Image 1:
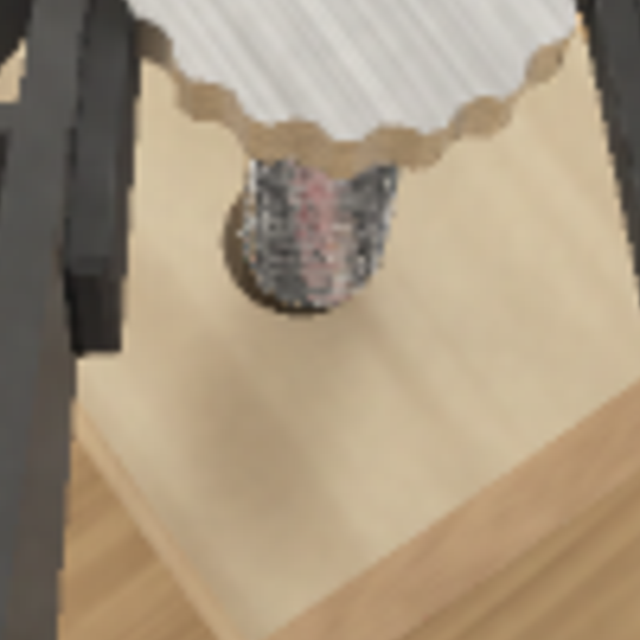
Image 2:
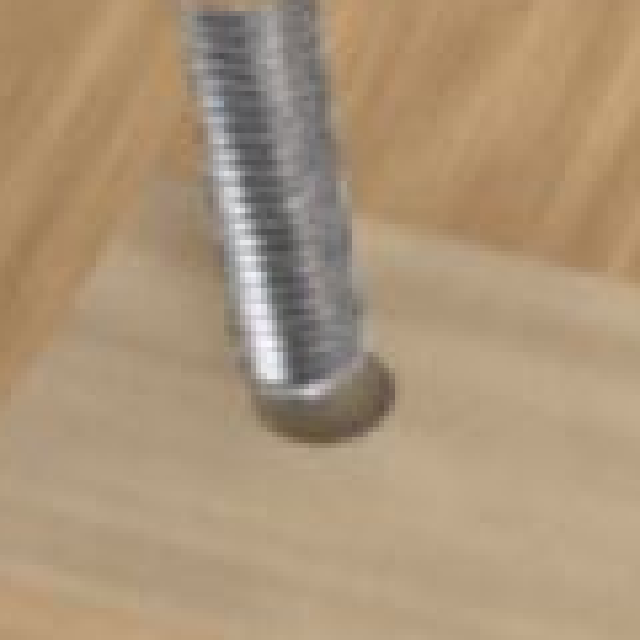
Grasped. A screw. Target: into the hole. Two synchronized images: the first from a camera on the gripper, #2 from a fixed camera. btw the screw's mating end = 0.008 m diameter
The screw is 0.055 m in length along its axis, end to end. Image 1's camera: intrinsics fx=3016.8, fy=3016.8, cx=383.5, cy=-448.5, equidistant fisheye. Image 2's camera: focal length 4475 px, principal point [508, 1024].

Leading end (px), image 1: [312, 241]
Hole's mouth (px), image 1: [300, 241]
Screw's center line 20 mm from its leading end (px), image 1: [325, 145]
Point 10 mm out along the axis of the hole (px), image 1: [295, 190]
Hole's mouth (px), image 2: [323, 392]
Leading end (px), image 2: [302, 354]
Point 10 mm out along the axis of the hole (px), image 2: [315, 269]
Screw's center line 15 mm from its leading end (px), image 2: [272, 164]
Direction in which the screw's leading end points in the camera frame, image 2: [0.08, 0.60, 0.79]
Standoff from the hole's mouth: 3 mm
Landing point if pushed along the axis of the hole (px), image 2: [304, 389]
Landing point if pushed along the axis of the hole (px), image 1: [314, 255]
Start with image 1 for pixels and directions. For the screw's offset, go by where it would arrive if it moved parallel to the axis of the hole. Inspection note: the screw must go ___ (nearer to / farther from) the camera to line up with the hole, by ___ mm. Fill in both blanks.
Farther from, 1 mm
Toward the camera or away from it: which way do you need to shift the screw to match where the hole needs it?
Away
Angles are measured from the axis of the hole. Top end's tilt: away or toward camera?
toward
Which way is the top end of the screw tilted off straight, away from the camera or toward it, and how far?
Toward the camera, 2 degrees
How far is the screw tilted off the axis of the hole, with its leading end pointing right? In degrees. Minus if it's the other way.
-3
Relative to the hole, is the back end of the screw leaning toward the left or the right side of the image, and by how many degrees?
Toward the right side, 3 degrees
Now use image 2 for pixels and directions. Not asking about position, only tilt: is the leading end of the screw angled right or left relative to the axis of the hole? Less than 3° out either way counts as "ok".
Right
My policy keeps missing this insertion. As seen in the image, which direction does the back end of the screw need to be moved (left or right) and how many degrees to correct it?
Right, 4 degrees
